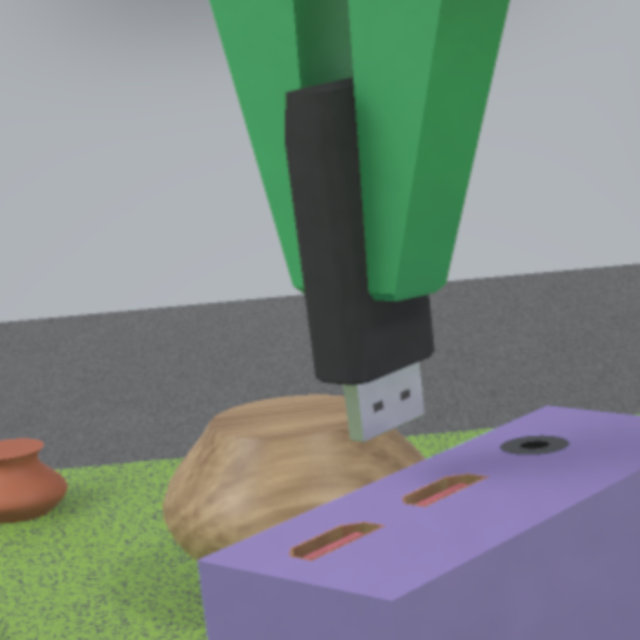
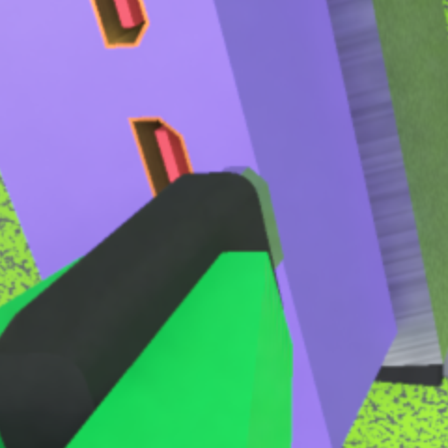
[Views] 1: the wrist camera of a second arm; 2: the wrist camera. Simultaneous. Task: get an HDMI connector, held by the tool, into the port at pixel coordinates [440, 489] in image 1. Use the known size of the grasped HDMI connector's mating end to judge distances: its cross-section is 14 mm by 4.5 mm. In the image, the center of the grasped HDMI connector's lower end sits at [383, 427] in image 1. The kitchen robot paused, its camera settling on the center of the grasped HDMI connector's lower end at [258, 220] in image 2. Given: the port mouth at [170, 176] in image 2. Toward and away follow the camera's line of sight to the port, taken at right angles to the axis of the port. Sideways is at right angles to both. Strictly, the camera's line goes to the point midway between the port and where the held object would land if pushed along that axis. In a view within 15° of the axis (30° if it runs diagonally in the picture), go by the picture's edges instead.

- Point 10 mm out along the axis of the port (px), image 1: [435, 421]
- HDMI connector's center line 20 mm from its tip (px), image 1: [367, 292]
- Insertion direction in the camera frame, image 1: [0.08, 0.92, 0.38]
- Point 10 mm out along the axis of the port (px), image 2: [135, 208]
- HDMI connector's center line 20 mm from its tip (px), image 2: [192, 292]
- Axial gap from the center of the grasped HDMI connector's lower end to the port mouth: 6.9 mm
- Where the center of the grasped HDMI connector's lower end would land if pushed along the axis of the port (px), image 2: [277, 198]
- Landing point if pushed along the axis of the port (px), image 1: [387, 472]
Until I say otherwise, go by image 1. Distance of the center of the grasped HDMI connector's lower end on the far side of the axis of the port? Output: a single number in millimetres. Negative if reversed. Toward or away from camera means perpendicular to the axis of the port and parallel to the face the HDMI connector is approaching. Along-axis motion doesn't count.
+10.7
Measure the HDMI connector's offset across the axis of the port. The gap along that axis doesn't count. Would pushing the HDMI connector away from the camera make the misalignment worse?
Yes
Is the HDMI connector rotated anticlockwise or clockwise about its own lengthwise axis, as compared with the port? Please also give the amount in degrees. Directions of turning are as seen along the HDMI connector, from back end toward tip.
1° clockwise
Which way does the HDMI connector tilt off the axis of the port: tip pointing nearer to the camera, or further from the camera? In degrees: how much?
1° further
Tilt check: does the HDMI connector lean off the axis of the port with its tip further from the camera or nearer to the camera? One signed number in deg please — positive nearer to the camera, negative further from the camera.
-1
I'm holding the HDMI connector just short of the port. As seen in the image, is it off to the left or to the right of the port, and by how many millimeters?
To the left, 7.6 mm
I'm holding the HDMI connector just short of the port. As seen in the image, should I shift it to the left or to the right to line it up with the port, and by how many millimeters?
To the right, 7.6 mm
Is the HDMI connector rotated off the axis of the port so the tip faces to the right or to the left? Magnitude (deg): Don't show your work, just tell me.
2° right
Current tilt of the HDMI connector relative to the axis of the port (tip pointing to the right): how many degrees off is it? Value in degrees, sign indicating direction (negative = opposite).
+2
